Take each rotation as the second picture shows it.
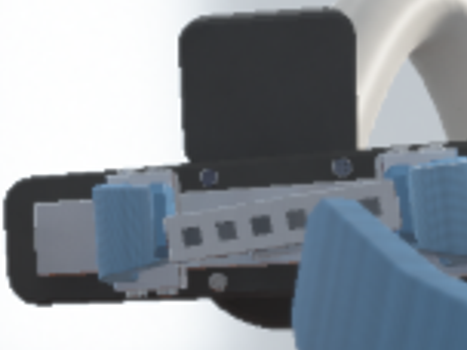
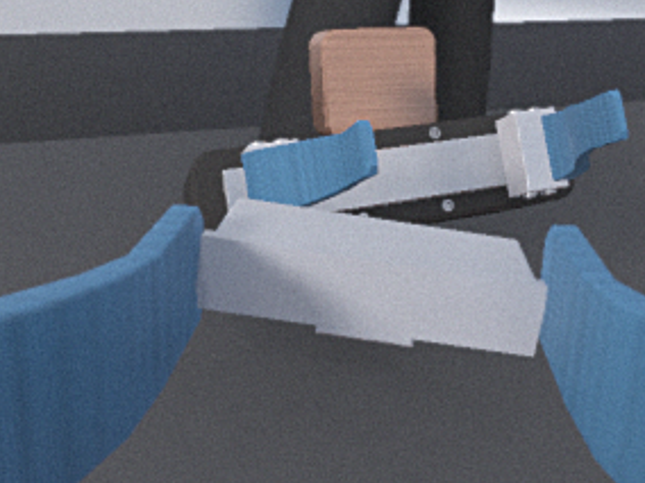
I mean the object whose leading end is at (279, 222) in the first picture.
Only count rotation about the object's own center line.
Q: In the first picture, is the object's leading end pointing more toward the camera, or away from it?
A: toward
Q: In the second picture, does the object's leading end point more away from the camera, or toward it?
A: away
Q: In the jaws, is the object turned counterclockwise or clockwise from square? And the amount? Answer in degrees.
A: clockwise, 6 deg
